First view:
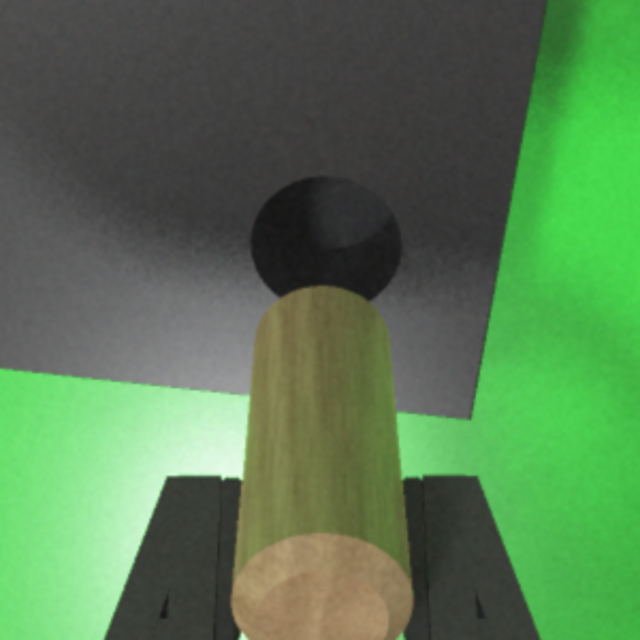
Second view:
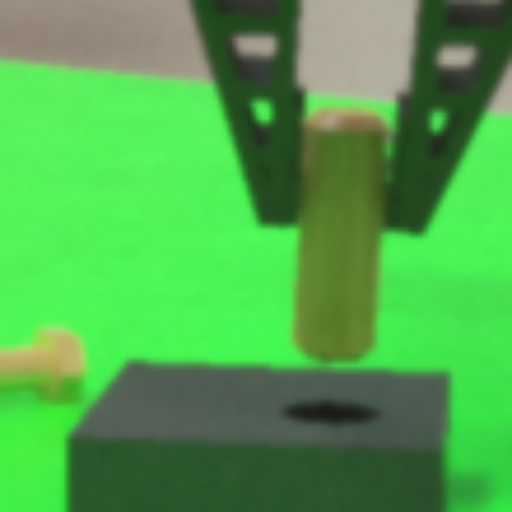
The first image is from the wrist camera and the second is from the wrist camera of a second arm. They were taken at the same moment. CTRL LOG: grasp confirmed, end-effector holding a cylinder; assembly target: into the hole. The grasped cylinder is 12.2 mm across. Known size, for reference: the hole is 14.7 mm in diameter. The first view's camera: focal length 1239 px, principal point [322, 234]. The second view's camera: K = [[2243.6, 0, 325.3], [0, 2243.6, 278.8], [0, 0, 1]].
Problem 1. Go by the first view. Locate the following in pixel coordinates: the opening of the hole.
[326, 246]
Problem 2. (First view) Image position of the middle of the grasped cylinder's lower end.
[322, 334]
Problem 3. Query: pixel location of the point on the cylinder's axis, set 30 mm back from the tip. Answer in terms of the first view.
[322, 566]
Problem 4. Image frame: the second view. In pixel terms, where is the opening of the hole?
[330, 412]
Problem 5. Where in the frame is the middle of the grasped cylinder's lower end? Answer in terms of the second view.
[332, 355]
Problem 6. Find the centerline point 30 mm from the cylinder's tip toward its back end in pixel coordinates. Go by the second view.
[345, 148]
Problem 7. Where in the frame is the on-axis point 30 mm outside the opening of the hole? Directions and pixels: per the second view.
[335, 208]
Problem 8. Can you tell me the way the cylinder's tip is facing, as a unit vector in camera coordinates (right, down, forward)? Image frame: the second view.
[-0.06, 0.97, 0.23]
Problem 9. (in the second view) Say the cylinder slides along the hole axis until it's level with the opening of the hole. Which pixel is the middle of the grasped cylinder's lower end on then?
[331, 420]
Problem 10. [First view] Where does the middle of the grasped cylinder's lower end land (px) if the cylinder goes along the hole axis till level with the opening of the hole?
[325, 287]
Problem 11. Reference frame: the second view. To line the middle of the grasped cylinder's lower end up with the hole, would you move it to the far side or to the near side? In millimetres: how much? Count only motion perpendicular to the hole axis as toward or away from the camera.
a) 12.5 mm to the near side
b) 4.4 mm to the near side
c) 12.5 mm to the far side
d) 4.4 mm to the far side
d
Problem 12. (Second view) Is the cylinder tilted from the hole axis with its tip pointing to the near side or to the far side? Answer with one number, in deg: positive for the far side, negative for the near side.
+3
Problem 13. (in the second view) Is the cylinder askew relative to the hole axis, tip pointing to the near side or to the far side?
Far side
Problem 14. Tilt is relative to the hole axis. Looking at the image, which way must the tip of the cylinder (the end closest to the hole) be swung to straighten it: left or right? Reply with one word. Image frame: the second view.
right
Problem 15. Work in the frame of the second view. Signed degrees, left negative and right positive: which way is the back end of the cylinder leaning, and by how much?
+2°
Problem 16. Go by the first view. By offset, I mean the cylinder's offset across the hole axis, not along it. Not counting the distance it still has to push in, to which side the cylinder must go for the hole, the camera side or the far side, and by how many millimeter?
To the camera side, 4.4 mm.
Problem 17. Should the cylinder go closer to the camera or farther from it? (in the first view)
Closer
